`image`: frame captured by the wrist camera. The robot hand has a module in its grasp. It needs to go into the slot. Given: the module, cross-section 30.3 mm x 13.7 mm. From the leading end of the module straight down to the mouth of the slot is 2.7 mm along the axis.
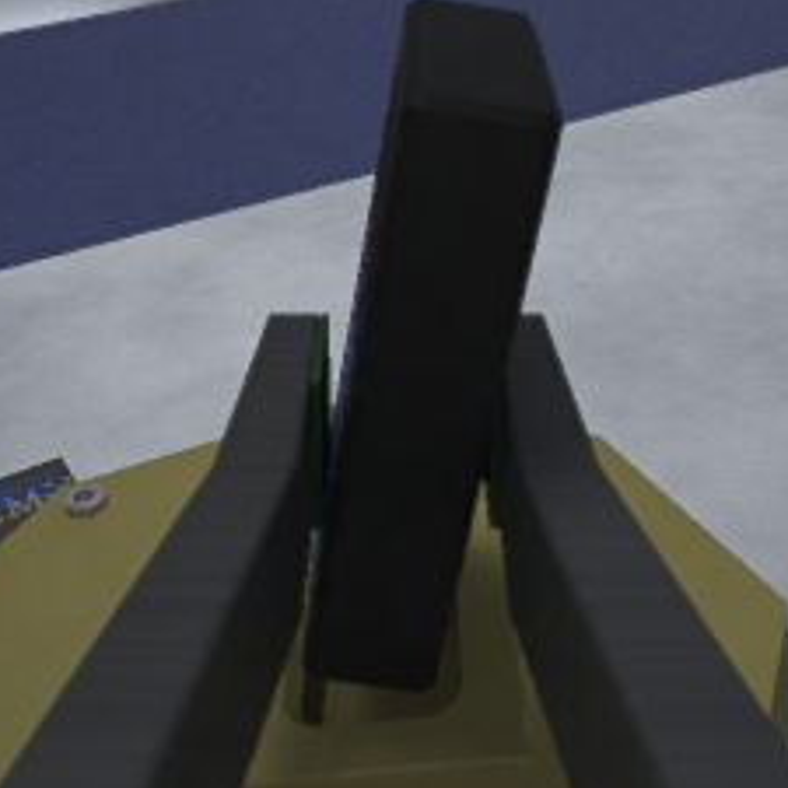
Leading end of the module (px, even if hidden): (371, 585)
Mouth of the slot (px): (375, 604)
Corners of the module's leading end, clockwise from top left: (327, 495), (422, 508), (424, 693), (309, 678)
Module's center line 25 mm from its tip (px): (409, 393)
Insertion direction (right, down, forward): [0.11, 0.96, 0.27]
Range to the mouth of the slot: 15.2 cm
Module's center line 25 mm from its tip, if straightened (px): (343, 381)
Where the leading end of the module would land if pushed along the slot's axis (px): (374, 606)

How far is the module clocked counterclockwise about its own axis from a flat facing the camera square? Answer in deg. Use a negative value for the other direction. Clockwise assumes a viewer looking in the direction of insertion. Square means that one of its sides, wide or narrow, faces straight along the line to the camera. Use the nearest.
6

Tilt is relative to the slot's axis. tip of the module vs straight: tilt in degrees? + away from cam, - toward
+7°

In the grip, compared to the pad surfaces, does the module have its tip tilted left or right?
Left

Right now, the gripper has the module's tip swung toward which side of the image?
Left

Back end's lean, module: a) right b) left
a
